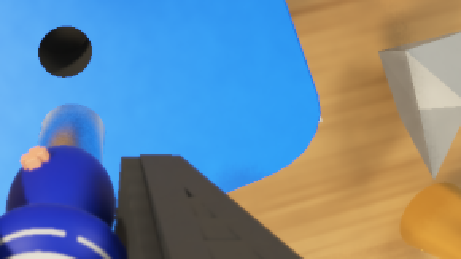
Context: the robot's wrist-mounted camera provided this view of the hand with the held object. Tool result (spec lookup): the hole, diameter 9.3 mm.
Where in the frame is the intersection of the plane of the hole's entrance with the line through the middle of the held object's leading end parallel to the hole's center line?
(65, 52)

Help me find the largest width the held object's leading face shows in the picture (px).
61 px

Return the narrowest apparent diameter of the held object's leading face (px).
54 px

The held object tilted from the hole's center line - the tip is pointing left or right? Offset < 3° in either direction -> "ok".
Right

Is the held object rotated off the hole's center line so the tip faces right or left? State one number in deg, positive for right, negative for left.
7

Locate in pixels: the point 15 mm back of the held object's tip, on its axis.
(63, 189)

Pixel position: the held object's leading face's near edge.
(70, 103)

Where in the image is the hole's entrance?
(65, 52)

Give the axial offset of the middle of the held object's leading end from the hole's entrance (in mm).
28.8 mm

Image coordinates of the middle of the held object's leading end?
(73, 131)

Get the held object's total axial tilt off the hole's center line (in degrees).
7°

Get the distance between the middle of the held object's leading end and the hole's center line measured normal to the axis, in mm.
0.1 mm
